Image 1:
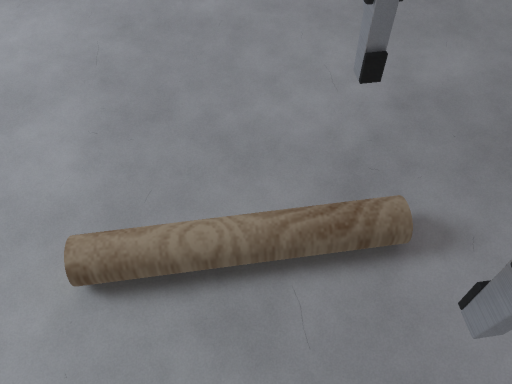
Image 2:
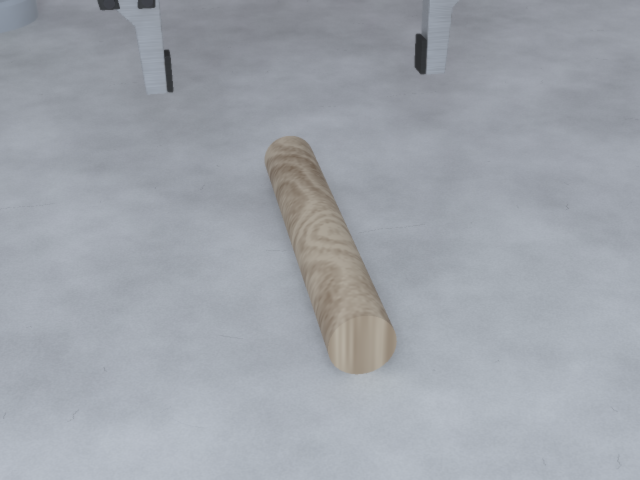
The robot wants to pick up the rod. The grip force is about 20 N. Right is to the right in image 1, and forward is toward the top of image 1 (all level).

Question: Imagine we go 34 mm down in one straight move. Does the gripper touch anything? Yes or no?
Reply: No
